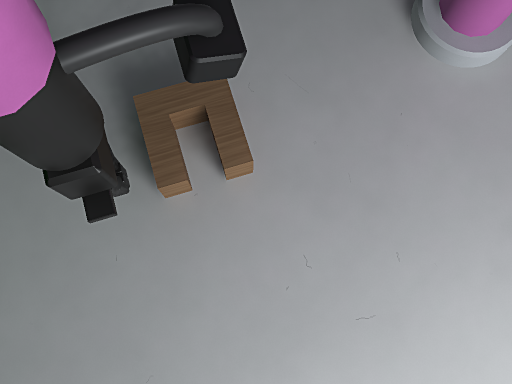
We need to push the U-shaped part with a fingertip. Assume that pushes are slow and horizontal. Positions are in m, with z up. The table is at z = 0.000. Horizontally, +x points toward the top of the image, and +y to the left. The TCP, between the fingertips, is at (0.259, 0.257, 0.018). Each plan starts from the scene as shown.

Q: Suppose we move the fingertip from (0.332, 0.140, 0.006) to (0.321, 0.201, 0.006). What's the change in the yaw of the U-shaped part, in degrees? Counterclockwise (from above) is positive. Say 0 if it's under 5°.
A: 15

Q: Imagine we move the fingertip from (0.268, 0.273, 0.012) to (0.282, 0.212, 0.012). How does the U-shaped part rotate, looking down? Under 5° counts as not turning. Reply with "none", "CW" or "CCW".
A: CCW

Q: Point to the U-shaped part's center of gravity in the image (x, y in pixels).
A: (193, 130)

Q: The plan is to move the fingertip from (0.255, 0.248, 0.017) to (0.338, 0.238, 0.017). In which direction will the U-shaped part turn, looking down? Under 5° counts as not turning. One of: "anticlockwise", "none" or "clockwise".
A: clockwise

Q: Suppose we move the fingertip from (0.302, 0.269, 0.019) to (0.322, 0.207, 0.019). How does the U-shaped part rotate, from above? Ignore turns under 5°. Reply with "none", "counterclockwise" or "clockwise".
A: clockwise

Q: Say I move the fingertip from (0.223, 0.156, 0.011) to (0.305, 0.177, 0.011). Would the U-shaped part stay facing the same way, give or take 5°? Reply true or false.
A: false

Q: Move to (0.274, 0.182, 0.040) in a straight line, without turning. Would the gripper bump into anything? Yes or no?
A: Yes

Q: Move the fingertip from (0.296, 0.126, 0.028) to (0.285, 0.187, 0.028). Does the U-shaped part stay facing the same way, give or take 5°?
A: No

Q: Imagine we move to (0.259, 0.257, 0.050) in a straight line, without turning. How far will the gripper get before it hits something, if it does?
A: All the way

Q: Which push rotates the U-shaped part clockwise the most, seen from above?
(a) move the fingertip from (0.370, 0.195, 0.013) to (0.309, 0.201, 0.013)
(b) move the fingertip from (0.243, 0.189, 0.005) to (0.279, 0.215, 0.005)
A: (b)

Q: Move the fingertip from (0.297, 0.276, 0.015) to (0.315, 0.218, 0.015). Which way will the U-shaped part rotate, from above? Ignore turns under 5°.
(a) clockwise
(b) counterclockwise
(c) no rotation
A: a

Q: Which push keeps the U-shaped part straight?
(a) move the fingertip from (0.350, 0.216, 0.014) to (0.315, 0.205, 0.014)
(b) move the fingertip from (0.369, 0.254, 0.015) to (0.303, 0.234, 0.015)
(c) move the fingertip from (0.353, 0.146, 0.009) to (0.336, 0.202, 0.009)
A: (a)

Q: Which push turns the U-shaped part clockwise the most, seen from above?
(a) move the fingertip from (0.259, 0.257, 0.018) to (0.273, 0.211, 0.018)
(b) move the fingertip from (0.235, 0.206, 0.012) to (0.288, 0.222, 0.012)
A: (b)
